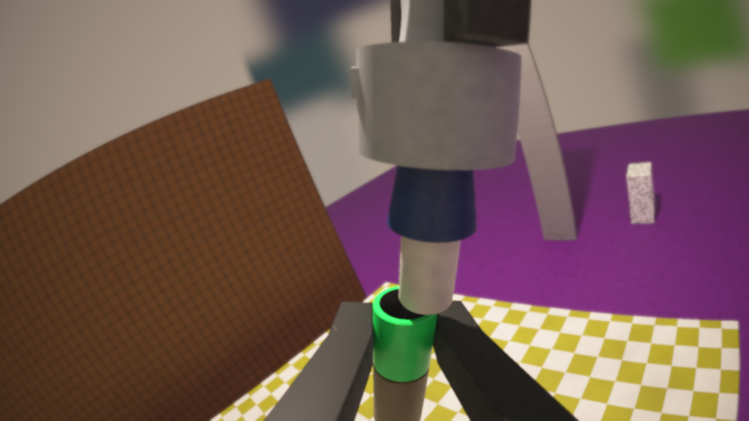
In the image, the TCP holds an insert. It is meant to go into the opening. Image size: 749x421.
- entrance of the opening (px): (405, 303)
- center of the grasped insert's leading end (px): (425, 298)
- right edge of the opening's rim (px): (432, 304)
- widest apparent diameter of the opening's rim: 53 px
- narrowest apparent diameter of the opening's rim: 32 px
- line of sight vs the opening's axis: 53°
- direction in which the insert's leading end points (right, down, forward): [0.00, 0.93, 0.36]

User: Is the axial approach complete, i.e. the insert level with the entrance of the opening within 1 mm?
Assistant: no
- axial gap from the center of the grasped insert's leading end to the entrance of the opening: 3 mm
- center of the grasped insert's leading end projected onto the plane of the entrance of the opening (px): (424, 307)
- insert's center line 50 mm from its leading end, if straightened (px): (438, 103)
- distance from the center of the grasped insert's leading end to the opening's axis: 5 mm
